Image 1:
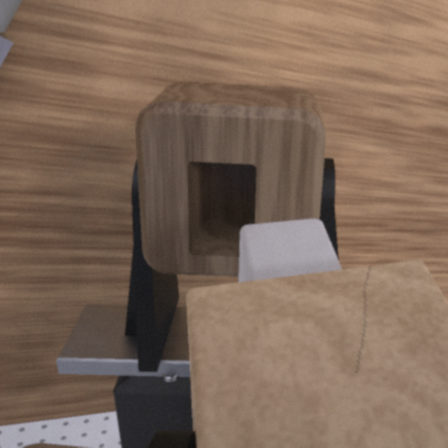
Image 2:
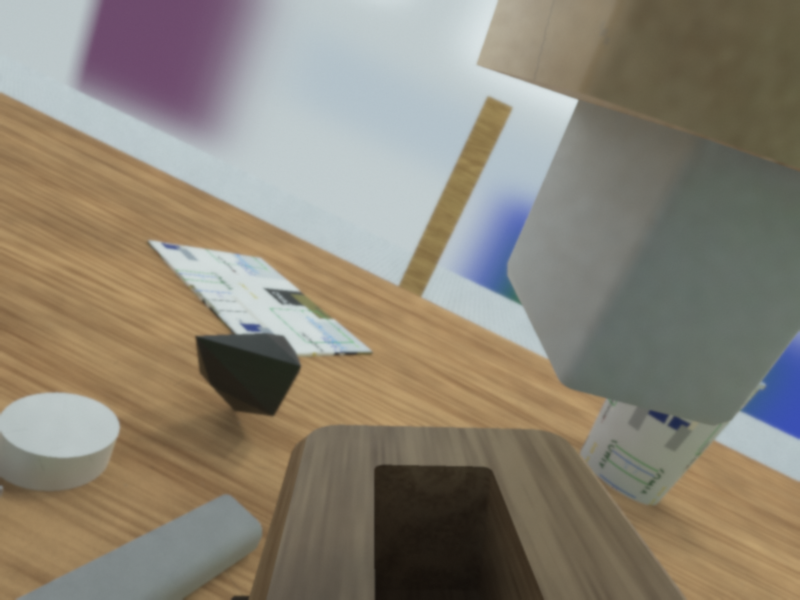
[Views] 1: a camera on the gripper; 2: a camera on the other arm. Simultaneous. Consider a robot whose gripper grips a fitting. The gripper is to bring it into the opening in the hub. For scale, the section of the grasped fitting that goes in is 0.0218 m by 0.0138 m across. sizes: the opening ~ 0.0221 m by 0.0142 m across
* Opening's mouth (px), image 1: (221, 211)
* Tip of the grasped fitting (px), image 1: (277, 266)
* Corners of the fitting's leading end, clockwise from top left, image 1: (241, 225), (319, 217), (307, 301), (238, 310)
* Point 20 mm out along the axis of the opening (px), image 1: (207, 262)
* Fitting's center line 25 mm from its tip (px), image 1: (314, 397)
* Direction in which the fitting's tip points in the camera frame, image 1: [-0.25, -0.55, 0.79]
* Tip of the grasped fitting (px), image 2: (594, 336)
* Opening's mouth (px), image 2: (445, 526)
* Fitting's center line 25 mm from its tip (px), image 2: (757, 43)
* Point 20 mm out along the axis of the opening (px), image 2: (461, 335)
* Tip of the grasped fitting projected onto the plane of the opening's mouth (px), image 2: (566, 528)
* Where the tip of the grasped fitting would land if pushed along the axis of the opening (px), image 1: (279, 214)

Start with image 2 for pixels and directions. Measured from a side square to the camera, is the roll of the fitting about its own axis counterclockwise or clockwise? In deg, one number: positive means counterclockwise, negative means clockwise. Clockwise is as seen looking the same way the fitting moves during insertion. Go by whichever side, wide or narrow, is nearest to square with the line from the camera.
31.1

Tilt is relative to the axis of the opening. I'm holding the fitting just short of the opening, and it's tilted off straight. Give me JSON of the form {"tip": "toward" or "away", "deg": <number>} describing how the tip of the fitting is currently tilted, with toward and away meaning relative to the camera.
{"tip": "away", "deg": 8.0}

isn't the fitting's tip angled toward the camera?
no

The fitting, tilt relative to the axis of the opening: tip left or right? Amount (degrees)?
Left, 17.1 degrees

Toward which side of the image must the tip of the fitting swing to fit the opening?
Right

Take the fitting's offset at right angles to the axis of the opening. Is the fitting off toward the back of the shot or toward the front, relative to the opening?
Toward the back

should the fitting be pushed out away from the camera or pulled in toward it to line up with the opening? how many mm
pulled in toward the camera, 4 mm

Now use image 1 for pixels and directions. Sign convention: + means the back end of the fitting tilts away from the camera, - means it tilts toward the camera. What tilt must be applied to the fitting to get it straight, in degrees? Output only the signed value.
-11.2

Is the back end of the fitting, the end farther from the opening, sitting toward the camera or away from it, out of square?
Away from it
